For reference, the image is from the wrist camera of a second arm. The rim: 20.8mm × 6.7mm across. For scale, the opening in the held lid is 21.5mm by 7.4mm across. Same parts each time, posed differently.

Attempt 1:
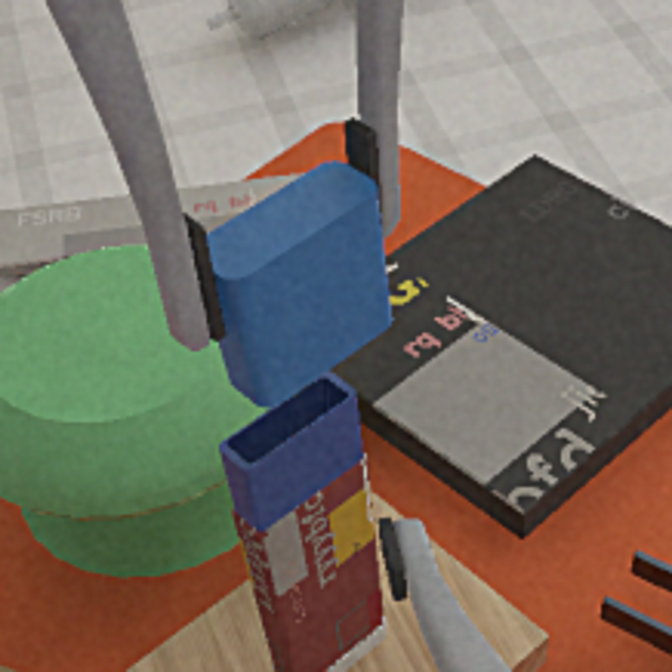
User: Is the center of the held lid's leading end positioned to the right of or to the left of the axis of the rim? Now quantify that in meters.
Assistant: 0.005 m right
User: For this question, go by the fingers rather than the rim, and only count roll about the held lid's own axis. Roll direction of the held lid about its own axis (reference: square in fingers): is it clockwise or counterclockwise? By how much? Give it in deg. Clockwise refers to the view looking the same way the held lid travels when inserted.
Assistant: 0 degrees
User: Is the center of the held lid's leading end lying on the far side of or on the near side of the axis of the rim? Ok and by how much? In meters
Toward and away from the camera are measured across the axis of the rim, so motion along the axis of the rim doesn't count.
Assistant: 0.004 m to the far side
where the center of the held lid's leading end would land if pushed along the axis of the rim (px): [319, 395]
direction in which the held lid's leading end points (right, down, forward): [0.08, 0.58, 0.81]

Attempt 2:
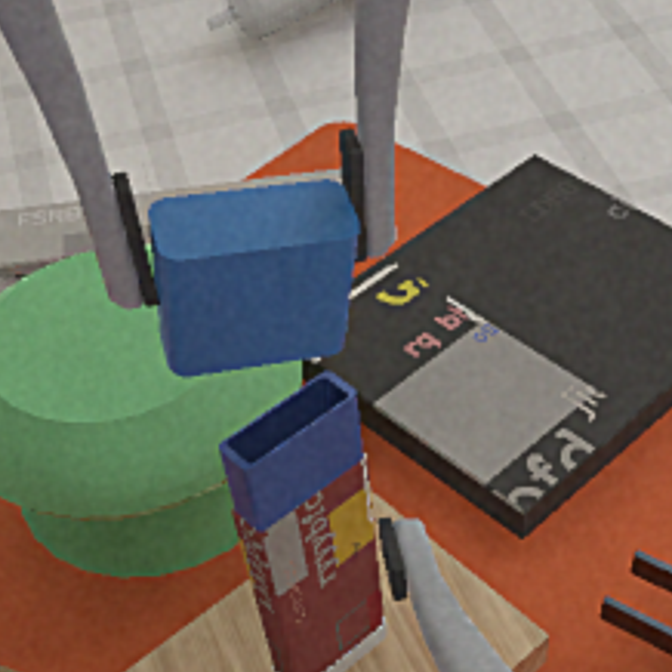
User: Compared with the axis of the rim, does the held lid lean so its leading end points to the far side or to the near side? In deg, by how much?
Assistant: 9 degrees to the far side
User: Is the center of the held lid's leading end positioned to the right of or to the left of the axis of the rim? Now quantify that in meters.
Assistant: 0.003 m left
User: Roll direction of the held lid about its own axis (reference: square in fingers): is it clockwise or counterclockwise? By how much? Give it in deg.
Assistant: 0 degrees
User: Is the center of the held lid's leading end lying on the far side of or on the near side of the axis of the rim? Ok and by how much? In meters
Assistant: 0.004 m to the far side
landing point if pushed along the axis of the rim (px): [266, 402]
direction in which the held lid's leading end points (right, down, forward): [-0.13, 0.47, 0.87]

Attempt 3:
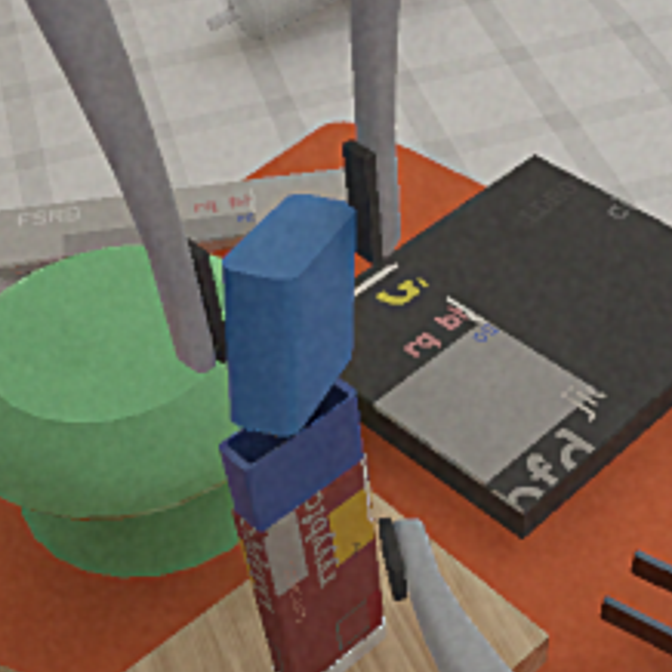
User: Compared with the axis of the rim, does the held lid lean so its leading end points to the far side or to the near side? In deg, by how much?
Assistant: 12 degrees to the near side
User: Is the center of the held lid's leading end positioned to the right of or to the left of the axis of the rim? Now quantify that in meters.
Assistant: 0.002 m right
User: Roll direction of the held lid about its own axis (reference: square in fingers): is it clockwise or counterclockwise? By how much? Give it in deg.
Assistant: 30 degrees counterclockwise
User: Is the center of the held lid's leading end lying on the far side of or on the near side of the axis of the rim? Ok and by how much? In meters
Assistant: 0.001 m to the near side
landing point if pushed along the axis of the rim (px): [299, 422]
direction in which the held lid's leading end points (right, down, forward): [-0.06, 0.75, 0.65]
